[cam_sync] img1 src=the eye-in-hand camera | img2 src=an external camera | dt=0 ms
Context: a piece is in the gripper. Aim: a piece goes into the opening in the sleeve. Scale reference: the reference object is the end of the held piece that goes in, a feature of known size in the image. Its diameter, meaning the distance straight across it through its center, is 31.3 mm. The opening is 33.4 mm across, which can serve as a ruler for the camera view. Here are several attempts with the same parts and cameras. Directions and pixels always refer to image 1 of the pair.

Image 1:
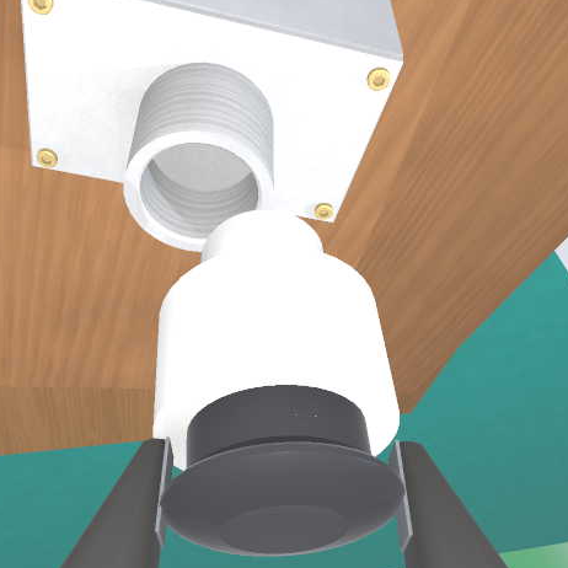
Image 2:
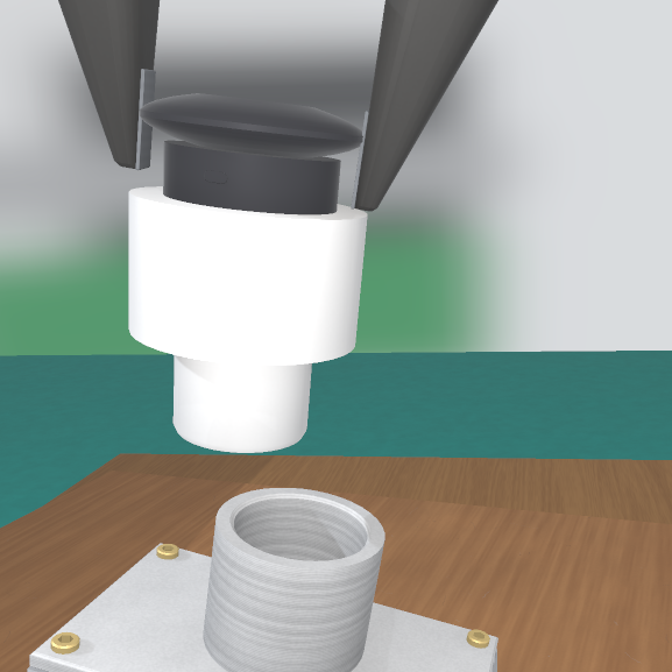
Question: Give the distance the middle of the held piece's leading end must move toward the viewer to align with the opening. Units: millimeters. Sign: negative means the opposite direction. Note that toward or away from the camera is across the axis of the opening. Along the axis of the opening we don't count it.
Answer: -1.5
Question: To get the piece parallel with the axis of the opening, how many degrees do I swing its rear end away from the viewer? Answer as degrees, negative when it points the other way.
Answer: 0
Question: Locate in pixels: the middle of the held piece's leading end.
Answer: (261, 254)
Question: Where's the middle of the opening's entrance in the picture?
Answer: (199, 197)
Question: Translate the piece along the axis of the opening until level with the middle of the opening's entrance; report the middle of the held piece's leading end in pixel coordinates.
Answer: (262, 197)
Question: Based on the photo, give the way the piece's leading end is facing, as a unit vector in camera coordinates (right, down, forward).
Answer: [-0.04, -0.80, 0.60]
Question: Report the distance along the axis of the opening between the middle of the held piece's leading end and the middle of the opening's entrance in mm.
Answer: 22.8 mm

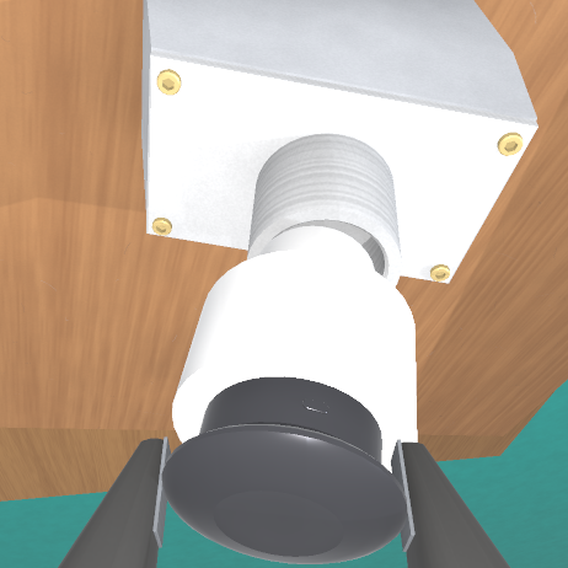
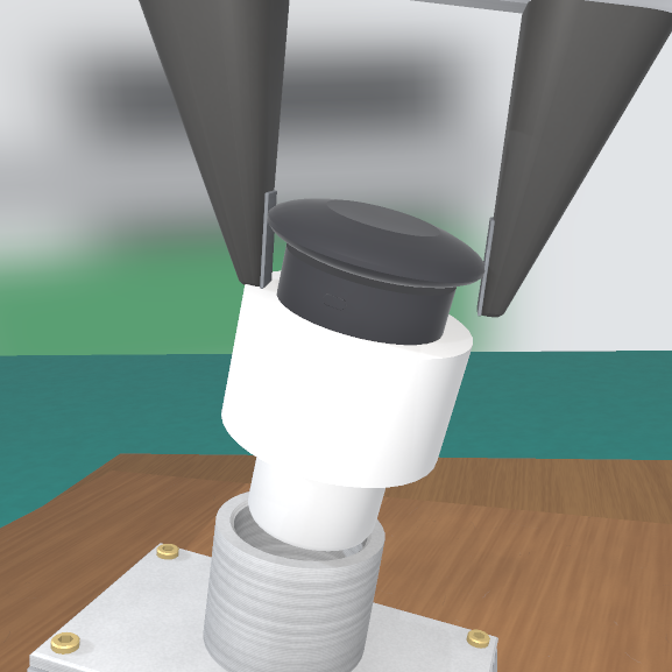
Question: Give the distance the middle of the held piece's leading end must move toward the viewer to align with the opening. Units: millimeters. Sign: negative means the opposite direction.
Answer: -4.2
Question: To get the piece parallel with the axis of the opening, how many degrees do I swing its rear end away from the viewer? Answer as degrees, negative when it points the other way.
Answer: 5
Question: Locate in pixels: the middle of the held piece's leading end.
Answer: (315, 272)
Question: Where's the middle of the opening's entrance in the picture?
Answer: (322, 270)
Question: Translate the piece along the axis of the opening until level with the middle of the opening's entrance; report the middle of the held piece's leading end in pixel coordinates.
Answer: (315, 259)
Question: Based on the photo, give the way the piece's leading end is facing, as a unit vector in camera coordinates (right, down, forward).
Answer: [0.17, -0.73, 0.67]
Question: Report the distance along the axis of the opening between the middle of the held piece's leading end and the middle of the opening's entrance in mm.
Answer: 5.1 mm

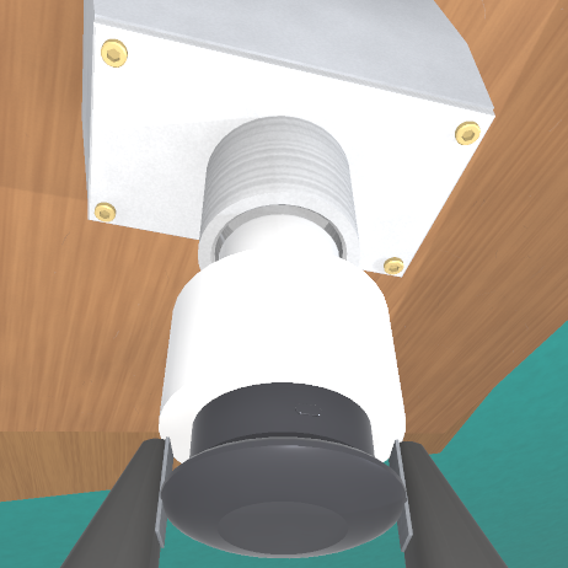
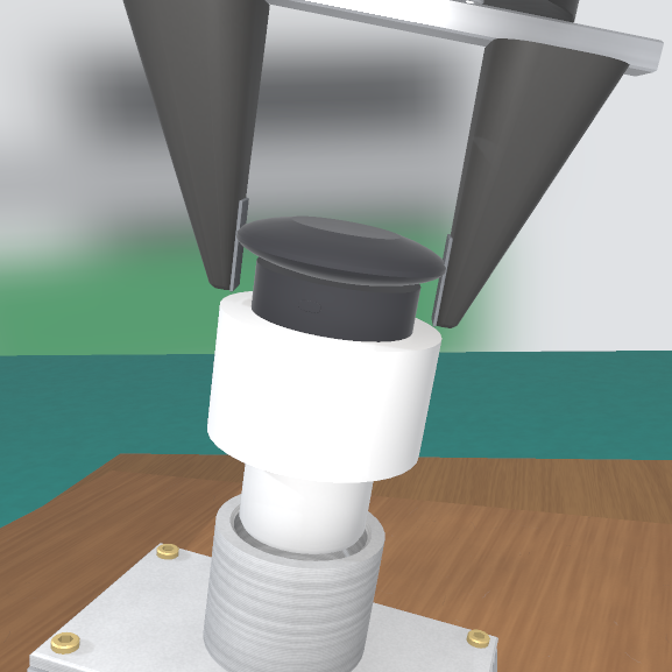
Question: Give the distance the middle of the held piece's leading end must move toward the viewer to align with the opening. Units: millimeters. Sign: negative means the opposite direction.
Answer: 0.0
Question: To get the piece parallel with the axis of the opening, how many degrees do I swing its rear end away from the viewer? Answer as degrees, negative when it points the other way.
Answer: 0
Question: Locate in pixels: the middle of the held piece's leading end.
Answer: (278, 259)
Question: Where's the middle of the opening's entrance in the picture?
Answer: (278, 259)
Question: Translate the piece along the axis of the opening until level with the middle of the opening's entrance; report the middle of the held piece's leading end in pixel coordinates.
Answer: (278, 259)
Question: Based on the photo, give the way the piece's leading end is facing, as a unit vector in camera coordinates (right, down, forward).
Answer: [0.02, -0.78, 0.62]
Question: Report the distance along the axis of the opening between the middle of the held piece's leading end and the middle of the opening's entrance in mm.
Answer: 0.2 mm
